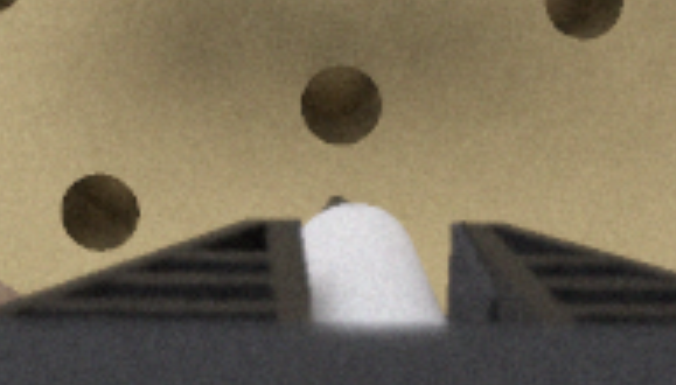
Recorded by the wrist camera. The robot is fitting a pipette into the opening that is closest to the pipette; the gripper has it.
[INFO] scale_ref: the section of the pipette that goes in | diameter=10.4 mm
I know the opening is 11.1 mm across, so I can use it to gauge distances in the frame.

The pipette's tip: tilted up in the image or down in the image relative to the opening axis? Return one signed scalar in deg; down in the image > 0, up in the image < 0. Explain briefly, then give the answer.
Tip at (336, 204)
30 mm back along its center line: (357, 280)
If it were straight, that would be at (351, 272)
The difference has a component of 8.2 px down in the image
At about 10.44 px/mm, that's 8.2 / 10.44 = 0.8 mm
Its tail end leans asin(0.8 / 30) = 2° that way, so its tip points up in the image
Answer: -2
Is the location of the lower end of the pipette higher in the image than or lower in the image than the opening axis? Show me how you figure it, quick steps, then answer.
Tip at (336, 204), opening at (341, 105)
Gap along the axis ≈ 38.1 mm
Pushed straight in, it lands at (323, 146)
Its miss has a component of 41.3 px down in the image
Scale that way ≈ 7.23 px/mm
Offset = 41.3 / 7.23 = 5.7 mm
Answer: lower
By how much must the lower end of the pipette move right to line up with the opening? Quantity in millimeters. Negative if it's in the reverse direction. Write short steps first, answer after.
Tip at (336, 204), opening at (341, 105)
Gap along the axis ≈ 38.1 mm
Pushed straight in, it lands at (323, 146)
Its miss has a component of 17.3 px left
Scale that way ≈ 7.32 px/mm
Offset = 17.3 / 7.32 = 2.4 mm
Answer: 2.4
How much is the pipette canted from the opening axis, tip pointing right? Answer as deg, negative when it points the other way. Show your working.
Tip at (336, 204)
30 mm back along its center line: (357, 280)
If it were straight, that would be at (351, 272)
The difference has a component of 6.1 px right
At about 10.76 px/mm, that's 6.1 / 10.76 = 0.6 mm
Its tail end leans asin(0.6 / 30) = 1° that way, so its tip points left
Answer: -1
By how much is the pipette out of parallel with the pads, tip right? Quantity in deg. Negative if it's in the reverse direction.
0
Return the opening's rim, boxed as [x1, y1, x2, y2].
[300, 65, 381, 145]
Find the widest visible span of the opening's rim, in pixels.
81
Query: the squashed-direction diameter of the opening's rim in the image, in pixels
79
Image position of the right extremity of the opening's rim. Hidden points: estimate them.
(381, 106)
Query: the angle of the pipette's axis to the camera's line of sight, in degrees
14
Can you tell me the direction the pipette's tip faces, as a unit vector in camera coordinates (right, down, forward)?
[0.02, -0.27, 0.96]
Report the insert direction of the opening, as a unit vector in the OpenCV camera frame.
[0.04, -0.25, 0.97]
